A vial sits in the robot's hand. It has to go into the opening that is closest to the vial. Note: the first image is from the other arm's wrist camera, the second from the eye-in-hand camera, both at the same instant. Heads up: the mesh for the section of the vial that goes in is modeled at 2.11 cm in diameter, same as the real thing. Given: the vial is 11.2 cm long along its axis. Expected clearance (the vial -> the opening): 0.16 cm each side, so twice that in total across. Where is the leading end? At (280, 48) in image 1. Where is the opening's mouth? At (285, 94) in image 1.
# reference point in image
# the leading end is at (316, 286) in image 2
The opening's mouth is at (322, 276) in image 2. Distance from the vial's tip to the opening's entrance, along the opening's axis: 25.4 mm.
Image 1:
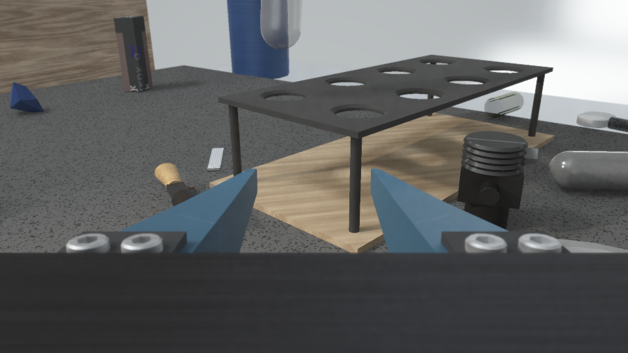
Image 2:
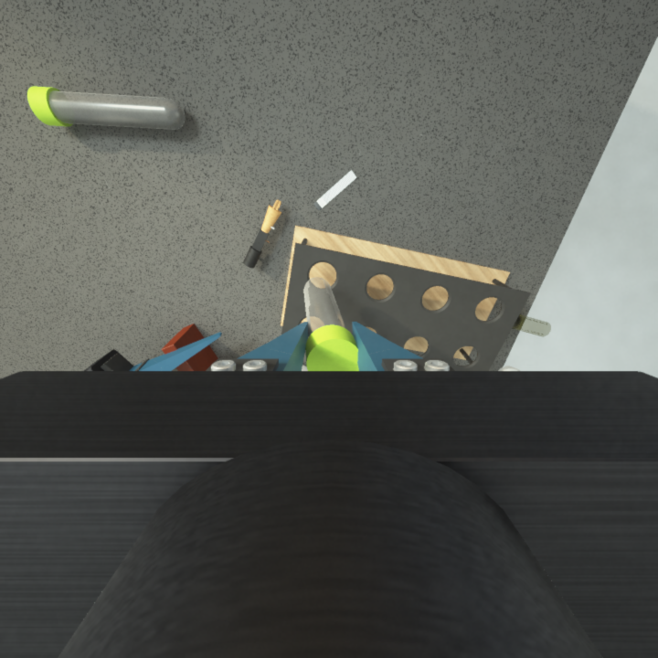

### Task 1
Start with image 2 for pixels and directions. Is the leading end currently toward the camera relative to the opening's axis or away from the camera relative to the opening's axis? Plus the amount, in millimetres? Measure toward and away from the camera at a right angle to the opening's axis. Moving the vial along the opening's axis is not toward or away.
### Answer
away, 1.7 mm

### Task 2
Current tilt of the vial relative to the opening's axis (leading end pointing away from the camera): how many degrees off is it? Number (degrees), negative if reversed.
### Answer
1

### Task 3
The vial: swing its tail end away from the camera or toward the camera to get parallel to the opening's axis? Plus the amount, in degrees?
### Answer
away, 1°

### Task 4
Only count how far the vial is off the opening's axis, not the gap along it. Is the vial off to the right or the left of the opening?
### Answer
It's off to the left.

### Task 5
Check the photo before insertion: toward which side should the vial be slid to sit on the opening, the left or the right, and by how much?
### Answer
The right, 4.3 mm

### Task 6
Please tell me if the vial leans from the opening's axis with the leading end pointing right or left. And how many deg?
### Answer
left, 6°

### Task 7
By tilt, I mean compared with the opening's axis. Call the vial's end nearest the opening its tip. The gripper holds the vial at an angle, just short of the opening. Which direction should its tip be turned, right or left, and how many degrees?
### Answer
Right, 6 degrees
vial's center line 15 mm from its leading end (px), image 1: (281, 18)
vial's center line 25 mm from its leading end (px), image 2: (319, 297)
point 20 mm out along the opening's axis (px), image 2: (322, 283)
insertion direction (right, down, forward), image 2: [0.00, -0.44, 0.90]
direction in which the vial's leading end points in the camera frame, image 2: [-0.11, -0.43, 0.89]
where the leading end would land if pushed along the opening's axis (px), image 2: (317, 277)
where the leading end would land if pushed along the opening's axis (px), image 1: (282, 96)

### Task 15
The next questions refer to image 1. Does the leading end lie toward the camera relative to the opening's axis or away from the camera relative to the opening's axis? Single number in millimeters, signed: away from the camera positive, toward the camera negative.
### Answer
-4.3
